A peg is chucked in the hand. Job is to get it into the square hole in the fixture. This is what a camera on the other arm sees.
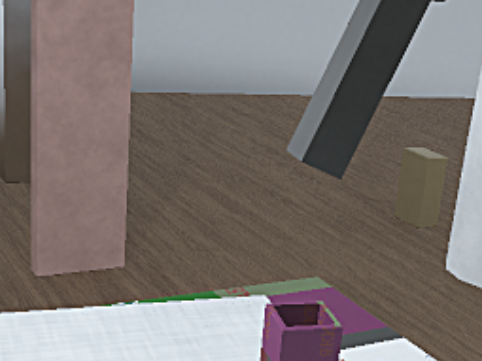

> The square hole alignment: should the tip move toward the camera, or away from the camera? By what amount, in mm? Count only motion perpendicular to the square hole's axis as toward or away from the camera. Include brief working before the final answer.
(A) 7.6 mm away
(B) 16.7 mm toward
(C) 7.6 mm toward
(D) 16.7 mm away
Tip at [313, 164], square hole at [303, 314]
Gap along the axis ≈ 40.8 mm
Pushed straight in, it lands at [299, 291]
Its miss has a component of 22.2 px away from the camera
Scale that way ≈ 1.33 px/mm
Offset = 22.2 / 1.33 = 16.7 mm
Answer: B
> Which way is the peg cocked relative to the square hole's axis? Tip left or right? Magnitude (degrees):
Left, 20 degrees
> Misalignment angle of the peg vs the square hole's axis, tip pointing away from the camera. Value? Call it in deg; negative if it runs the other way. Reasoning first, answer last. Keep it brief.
If it were straight, the peg would be seen about 75° from end-on
It's seen about 85° from end-on
Its top leans 85 - 75 = 10° away from the camera, so its tip points toward the camera
Answer: -10
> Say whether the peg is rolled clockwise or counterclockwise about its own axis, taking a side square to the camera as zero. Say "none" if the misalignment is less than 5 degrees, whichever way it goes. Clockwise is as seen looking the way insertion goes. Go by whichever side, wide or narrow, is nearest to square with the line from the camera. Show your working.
Across its tip, its midline runs from [293, 155] to [332, 173]
Square to the camera, that would run from [292, 154] to [334, 175]
So it's rolled about 24° counterclockwise
Answer: Counterclockwise
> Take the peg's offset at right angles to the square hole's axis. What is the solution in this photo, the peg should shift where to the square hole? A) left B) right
B
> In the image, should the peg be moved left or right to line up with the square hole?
Right
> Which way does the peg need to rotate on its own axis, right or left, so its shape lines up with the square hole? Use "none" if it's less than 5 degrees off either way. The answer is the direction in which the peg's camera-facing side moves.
none
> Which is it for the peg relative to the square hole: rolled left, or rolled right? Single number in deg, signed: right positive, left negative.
+1
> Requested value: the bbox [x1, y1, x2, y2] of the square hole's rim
[272, 303, 336, 326]
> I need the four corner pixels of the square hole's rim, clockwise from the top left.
[272, 305], [319, 303], [336, 324], [286, 326]
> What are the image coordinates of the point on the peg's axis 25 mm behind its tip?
[351, 88]
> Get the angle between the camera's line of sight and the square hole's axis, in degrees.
66 degrees
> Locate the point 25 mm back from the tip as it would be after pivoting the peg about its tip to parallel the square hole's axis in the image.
[322, 80]
